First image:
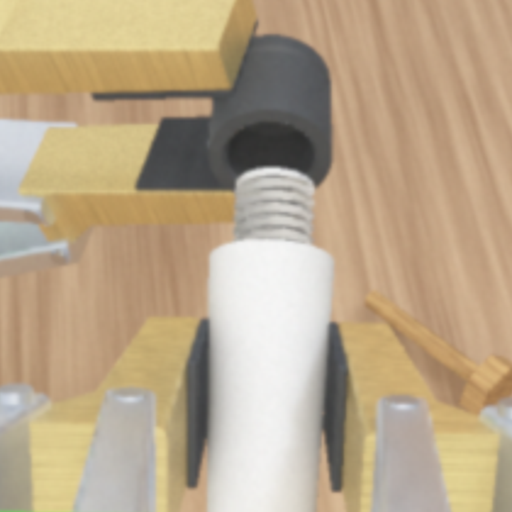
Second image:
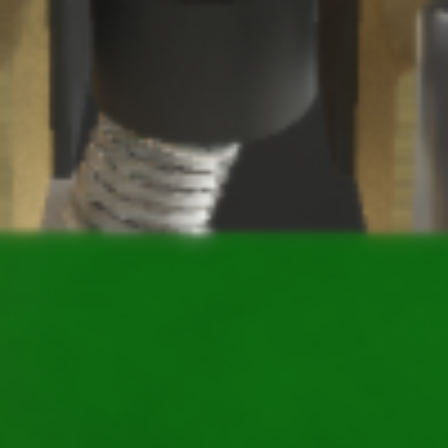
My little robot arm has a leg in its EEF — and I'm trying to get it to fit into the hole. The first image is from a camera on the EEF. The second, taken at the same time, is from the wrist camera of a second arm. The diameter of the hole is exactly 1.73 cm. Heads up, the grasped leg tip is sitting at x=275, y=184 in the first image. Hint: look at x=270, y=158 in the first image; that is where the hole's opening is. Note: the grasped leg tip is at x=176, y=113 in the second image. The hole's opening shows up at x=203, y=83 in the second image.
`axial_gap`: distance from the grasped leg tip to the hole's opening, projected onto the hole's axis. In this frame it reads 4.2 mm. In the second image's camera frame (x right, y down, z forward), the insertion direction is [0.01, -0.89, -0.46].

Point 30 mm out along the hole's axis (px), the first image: x=266, y=276
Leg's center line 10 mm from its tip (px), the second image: x=145, y=188
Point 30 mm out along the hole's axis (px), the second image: x=203, y=301
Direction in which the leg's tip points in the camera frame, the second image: [0.36, -0.87, -0.33]
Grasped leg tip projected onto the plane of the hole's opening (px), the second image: x=176, y=81
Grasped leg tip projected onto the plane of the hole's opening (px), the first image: x=275, y=169
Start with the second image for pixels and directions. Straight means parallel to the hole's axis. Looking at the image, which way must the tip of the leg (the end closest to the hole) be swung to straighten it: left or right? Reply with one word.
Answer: left
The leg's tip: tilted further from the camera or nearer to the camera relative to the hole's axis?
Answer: Further
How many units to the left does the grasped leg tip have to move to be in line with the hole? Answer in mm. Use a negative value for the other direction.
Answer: -3
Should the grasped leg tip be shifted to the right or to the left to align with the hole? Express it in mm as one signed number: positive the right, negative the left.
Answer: +3
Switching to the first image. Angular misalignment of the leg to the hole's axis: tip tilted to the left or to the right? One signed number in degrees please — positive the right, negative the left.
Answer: +1
